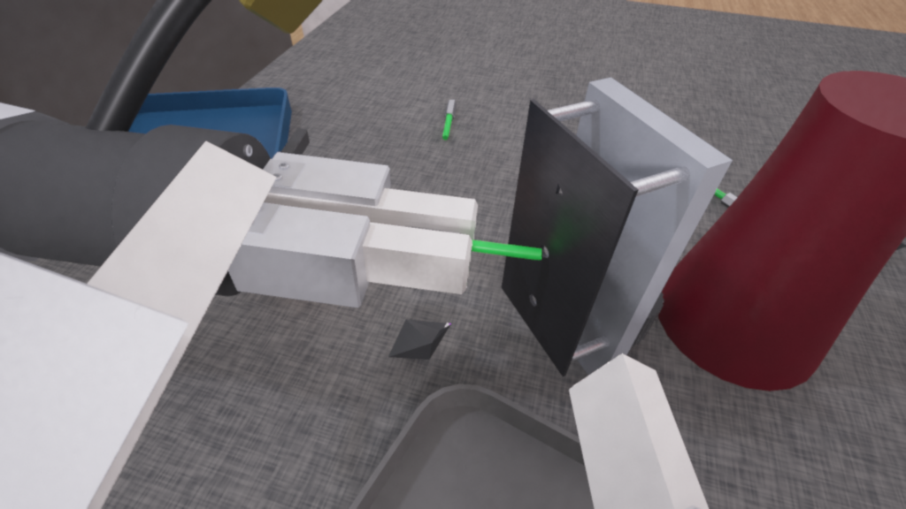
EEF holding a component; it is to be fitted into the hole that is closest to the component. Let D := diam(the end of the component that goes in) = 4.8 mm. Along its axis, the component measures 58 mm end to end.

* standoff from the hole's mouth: 2.5 mm

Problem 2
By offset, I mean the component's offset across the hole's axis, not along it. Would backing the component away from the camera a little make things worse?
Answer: No
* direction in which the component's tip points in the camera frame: [0.99, 0.13, -0.06]
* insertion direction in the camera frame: [0.91, -0.29, 0.31]

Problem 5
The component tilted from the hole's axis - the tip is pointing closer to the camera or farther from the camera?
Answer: closer

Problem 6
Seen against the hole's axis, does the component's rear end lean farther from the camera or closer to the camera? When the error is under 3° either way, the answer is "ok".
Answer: farther
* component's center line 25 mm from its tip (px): (481, 246)
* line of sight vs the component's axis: 83°
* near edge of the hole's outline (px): (547, 251)
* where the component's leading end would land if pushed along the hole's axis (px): (546, 252)
